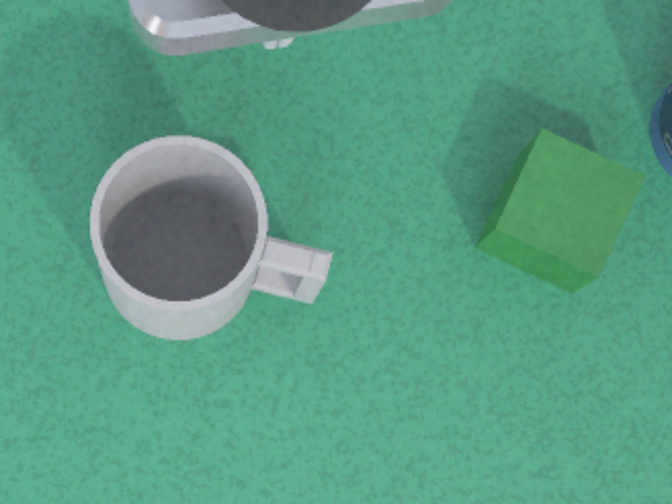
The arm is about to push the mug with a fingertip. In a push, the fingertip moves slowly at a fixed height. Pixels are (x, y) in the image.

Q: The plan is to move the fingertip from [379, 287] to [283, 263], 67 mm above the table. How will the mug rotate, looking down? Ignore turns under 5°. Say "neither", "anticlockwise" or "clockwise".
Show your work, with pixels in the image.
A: In the image, it goes mostly left.
The center of mass is at [193, 250]. Projected to the push's height, it's at [193, 242].
The push's line passes through the center of mass.
Pushing left, through the center of mass, slides it with almost no turn.
Answer: neither
